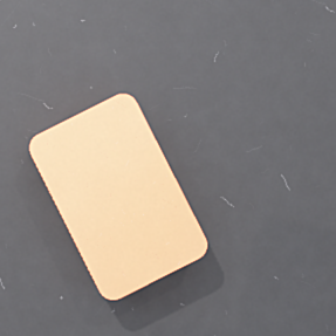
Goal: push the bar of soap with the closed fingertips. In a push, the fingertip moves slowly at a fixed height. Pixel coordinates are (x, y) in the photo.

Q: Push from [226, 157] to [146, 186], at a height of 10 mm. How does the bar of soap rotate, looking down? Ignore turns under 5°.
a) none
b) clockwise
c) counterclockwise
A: a
